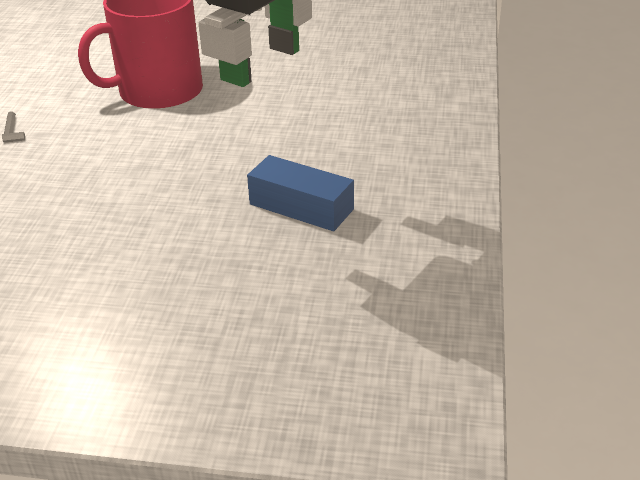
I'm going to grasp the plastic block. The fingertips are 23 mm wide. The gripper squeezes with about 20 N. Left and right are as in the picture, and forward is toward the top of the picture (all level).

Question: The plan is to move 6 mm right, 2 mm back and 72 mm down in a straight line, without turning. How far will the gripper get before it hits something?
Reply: All the way
